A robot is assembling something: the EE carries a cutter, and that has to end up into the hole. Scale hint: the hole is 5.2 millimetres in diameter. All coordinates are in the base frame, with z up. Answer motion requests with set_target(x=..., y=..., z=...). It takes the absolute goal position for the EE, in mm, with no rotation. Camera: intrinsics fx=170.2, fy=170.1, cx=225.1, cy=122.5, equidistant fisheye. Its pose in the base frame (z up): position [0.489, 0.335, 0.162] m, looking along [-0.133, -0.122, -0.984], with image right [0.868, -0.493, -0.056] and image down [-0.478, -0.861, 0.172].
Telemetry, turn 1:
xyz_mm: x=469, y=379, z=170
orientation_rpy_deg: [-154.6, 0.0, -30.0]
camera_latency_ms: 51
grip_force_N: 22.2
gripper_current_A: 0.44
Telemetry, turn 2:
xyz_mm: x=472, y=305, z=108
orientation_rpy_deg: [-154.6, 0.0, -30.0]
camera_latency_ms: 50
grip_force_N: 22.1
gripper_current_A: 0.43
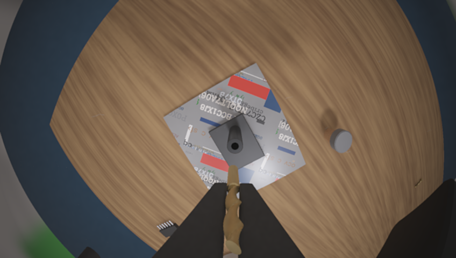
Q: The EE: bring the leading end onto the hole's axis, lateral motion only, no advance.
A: set_target(x=474, y=307, z=108)
